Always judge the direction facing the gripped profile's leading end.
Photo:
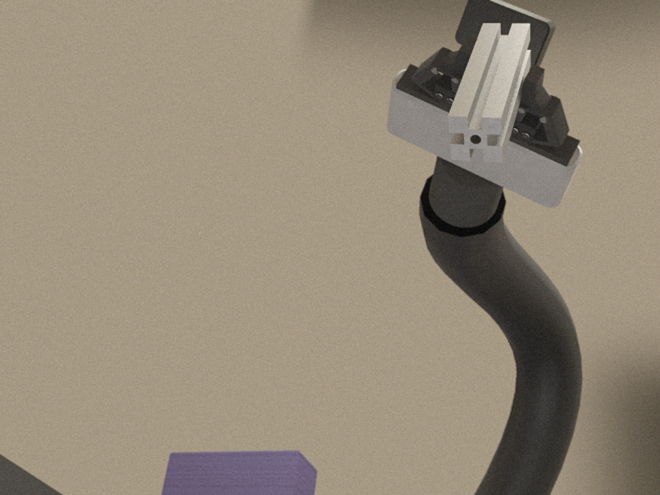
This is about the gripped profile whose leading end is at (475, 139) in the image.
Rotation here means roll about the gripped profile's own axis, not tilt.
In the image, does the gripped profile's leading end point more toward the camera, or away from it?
toward
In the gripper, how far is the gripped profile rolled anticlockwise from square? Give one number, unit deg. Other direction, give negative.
+20
